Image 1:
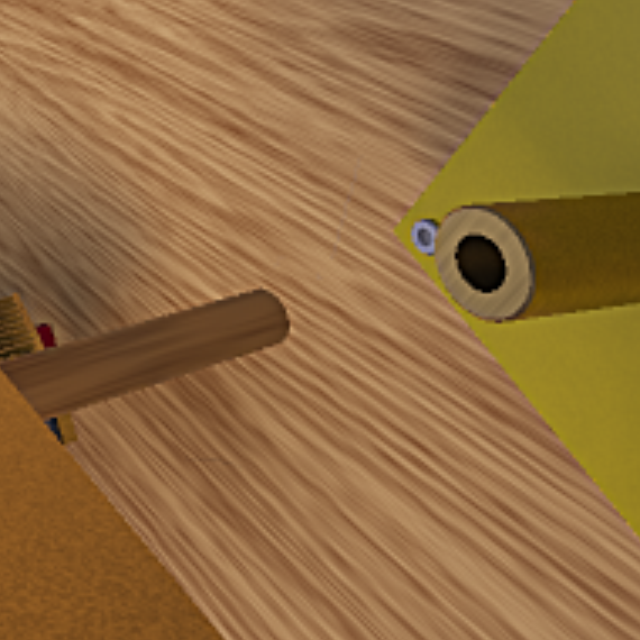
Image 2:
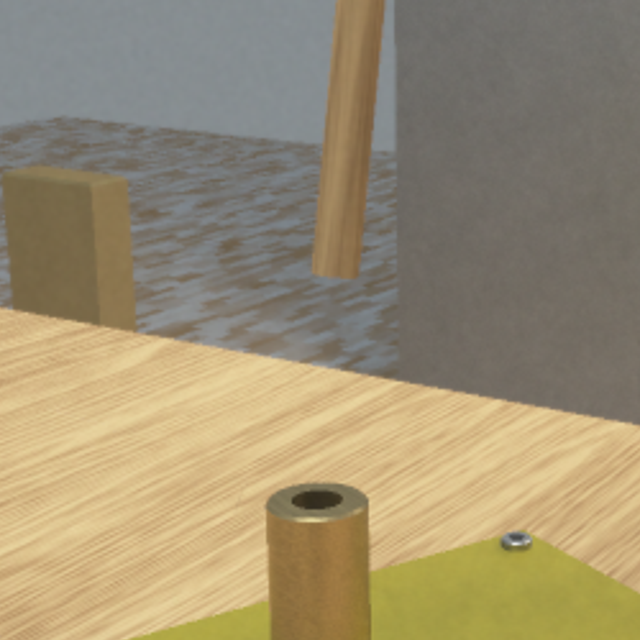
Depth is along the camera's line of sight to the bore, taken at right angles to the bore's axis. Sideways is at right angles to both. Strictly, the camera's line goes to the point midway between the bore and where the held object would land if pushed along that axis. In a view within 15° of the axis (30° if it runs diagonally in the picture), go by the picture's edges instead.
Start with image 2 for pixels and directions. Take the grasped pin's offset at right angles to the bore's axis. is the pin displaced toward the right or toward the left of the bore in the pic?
toward the right
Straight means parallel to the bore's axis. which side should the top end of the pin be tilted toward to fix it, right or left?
left
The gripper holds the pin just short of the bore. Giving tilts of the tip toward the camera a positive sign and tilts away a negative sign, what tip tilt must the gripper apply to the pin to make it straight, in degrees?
-6°
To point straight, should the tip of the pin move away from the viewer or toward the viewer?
away
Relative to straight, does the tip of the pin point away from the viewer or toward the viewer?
toward
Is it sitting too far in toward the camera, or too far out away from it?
Too far in toward the camera
